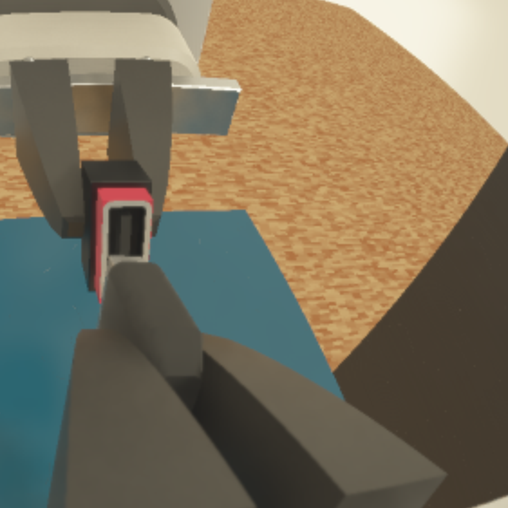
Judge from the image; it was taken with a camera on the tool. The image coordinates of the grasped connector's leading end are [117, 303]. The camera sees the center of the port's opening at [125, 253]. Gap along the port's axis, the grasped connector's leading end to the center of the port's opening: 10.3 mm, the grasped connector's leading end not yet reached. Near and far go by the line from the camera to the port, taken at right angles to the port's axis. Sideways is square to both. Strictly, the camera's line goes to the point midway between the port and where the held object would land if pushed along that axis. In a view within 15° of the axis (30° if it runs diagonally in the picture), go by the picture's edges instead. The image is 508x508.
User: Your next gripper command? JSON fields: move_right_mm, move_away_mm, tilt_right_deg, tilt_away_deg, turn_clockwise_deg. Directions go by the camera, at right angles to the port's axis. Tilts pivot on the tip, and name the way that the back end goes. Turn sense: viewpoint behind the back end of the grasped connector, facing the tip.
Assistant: {"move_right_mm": 4.7, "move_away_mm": -4.0, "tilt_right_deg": -4, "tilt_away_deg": -1, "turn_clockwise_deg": -6}
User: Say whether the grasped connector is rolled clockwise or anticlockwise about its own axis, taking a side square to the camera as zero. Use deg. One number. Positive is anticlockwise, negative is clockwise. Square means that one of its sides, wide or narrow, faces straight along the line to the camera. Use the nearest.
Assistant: -29.9
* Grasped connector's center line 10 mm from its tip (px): [130, 332]
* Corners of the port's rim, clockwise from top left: [108, 206], [146, 206], [139, 297], [105, 298]
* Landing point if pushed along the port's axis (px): [109, 277]
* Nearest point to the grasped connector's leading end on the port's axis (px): [134, 278]
